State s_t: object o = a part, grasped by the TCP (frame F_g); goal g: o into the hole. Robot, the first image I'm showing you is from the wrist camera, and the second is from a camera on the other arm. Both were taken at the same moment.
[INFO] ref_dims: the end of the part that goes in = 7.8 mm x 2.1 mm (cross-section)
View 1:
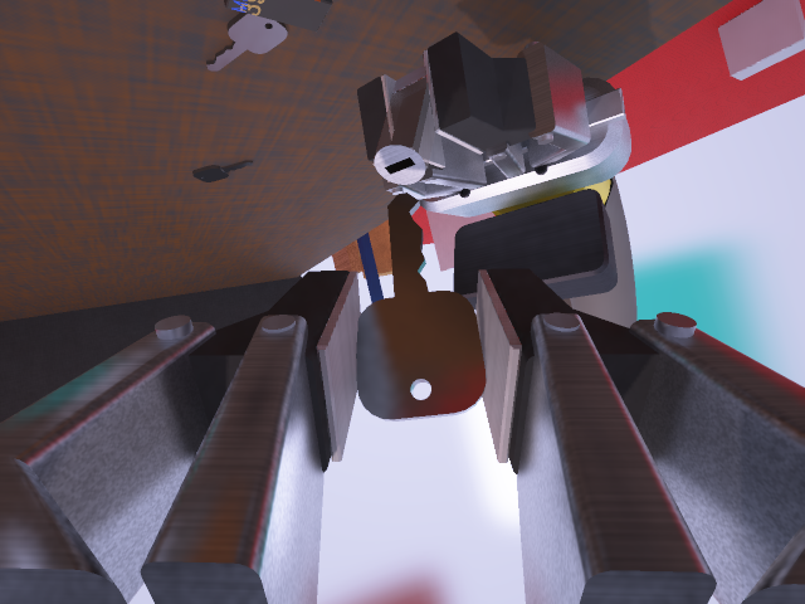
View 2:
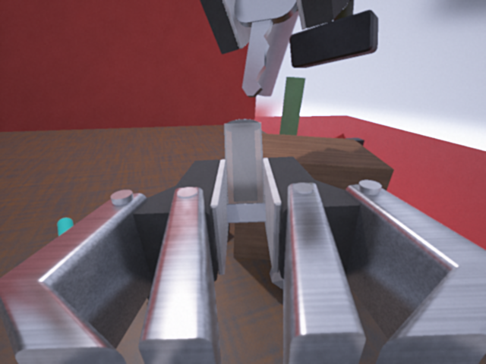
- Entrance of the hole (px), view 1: (399,165)
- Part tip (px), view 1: (403,196)
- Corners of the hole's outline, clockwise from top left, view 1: (384,167), (410,157), (415,164), (390,174)
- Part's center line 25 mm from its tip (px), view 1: (411,287)
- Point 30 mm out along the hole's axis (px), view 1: (376,261)
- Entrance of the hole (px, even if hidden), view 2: (242,126)
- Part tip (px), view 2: (251,96)
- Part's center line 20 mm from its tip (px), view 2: (259,43)
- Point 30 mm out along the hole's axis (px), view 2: (239,52)
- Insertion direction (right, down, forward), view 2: [0.04, 0.99, -0.13]
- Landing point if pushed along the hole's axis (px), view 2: (252,126)
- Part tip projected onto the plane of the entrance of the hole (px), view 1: (411,161)

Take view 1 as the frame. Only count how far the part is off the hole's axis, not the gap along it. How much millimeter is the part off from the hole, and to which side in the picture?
2.6 mm to the right

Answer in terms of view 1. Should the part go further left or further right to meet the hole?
left

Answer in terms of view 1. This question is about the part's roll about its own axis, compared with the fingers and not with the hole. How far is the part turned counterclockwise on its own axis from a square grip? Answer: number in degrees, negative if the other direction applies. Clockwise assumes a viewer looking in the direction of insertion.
8

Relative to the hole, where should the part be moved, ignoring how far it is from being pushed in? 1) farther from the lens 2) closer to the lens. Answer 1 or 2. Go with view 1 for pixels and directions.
1

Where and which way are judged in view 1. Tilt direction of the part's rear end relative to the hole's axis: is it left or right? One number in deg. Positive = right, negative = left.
15

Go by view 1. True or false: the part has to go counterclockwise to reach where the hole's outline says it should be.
True.

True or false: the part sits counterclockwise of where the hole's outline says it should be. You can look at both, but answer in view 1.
False.
